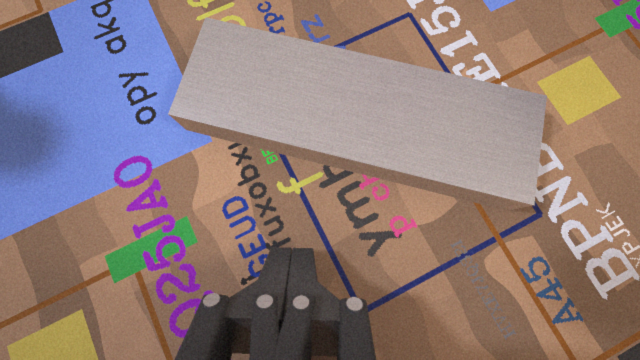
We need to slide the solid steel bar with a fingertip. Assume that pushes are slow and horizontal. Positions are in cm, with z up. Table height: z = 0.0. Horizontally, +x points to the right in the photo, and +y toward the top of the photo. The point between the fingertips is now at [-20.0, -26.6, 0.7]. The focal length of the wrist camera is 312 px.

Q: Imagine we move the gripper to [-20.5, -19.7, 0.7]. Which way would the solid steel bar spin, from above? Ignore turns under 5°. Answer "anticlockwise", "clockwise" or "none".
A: clockwise
